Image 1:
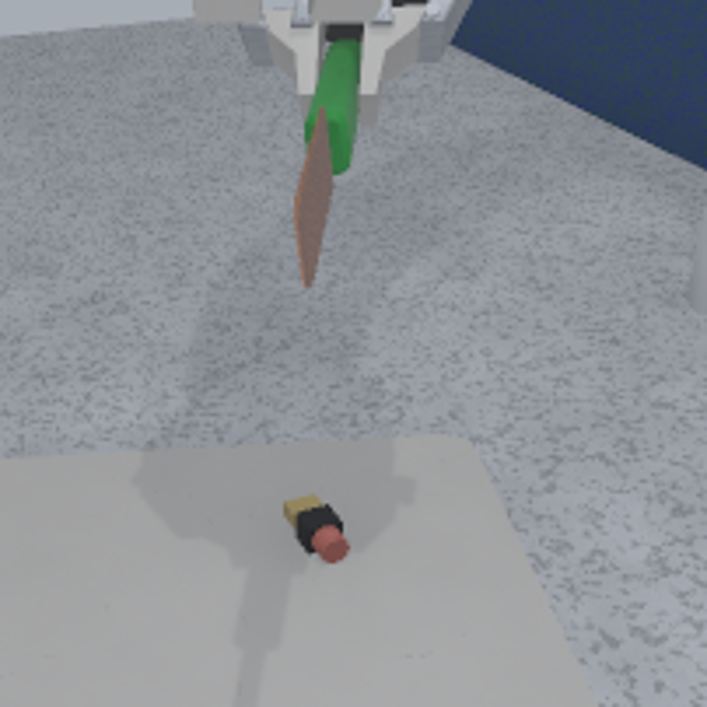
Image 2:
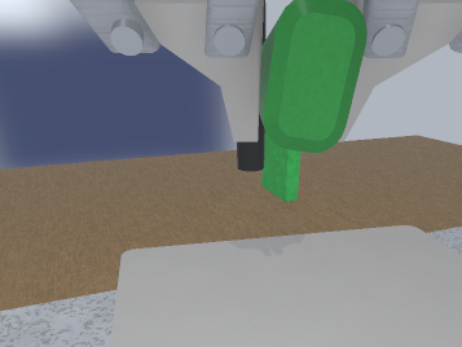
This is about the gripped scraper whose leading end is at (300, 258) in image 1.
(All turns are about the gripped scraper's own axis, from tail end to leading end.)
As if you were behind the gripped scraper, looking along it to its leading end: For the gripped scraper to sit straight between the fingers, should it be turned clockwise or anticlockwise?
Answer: anticlockwise

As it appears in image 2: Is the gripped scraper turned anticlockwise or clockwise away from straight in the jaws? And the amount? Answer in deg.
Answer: 7° clockwise
